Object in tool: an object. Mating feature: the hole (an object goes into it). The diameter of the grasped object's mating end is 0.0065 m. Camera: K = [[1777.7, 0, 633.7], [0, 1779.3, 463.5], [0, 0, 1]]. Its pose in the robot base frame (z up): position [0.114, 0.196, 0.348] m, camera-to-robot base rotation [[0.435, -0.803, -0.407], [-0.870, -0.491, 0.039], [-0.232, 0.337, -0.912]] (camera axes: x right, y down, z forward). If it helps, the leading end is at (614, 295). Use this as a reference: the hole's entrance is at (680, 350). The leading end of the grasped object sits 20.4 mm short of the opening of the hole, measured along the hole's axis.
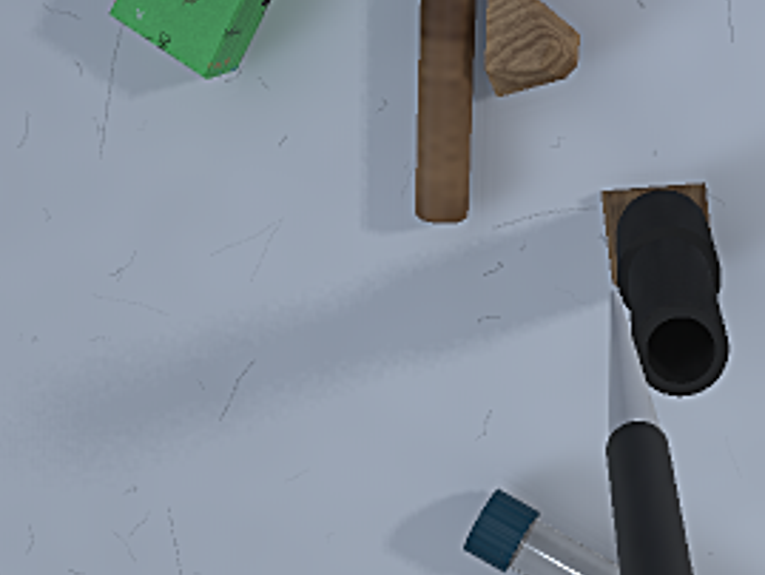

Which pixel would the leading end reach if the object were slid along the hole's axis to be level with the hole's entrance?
(613, 264)
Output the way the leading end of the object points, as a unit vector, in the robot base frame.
[-0.05, 0.30, -0.95]
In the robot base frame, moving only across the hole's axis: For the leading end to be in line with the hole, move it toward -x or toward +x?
-x
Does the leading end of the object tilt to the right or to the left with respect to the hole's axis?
Left
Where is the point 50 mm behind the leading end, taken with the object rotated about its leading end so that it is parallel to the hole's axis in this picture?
(616, 394)
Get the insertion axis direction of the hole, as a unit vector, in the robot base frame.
[-0.14, 0.21, -0.97]
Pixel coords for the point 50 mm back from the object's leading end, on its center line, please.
(636, 445)
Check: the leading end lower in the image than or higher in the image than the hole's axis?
Higher
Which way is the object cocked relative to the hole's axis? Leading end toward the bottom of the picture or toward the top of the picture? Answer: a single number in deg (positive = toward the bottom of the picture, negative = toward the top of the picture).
-7
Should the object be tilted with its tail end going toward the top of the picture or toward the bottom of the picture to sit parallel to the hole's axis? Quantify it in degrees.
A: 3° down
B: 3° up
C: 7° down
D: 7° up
D
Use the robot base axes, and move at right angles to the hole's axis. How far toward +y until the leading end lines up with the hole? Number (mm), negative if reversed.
-15
